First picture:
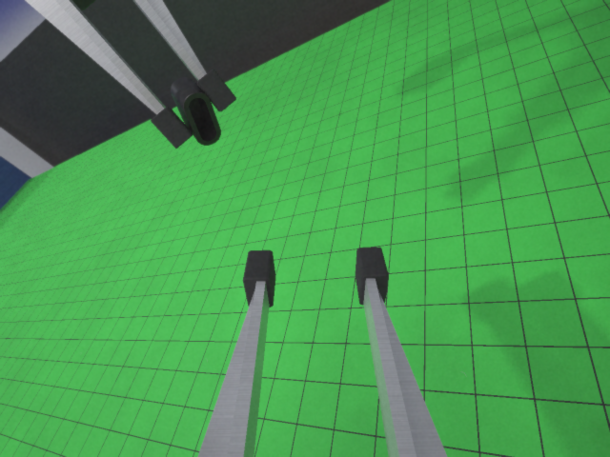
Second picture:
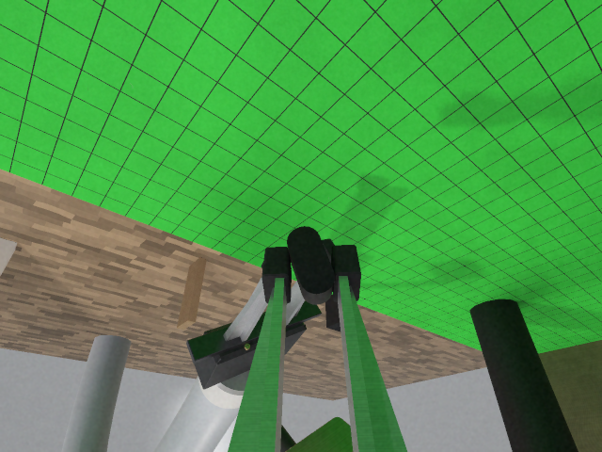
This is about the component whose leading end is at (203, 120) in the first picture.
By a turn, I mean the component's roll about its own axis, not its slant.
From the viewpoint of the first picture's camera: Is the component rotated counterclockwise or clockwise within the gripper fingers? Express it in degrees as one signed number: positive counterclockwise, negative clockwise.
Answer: -18
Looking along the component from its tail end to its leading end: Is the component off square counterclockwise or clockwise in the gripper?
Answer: Counterclockwise
